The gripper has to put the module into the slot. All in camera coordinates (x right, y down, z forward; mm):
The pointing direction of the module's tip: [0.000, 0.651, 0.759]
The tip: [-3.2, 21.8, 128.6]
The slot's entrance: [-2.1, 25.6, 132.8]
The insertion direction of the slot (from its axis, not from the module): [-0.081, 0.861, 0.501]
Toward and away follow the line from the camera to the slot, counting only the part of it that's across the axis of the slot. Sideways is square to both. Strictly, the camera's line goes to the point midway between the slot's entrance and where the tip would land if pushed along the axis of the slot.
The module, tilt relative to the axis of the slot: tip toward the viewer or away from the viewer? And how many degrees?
19 degrees away
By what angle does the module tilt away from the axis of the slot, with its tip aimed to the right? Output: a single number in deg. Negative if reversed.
4
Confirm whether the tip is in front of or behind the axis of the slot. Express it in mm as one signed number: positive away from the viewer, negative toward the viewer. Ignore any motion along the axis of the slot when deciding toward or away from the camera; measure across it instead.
-2
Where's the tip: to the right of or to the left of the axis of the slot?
Left
